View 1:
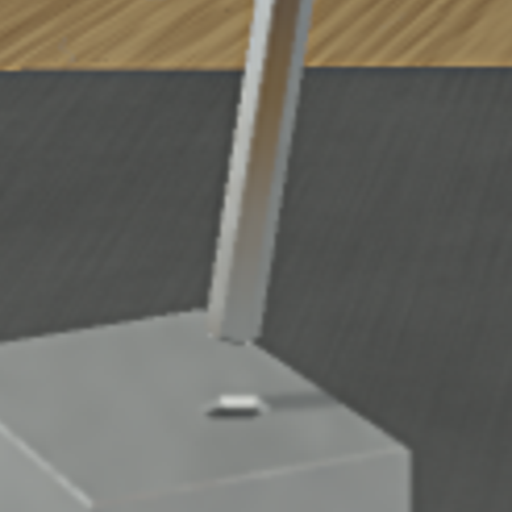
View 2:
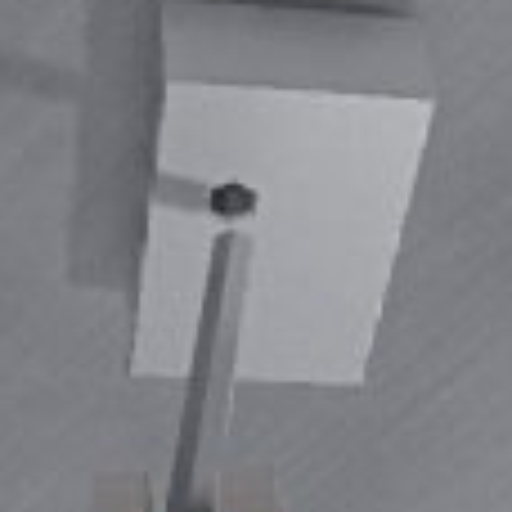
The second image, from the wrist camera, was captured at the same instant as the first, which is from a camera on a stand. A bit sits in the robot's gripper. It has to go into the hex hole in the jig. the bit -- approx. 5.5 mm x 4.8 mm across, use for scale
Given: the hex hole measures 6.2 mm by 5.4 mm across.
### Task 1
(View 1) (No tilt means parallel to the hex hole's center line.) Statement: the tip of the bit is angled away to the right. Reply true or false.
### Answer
false
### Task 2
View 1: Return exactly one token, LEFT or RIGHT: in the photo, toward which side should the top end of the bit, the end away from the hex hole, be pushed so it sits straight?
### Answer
LEFT
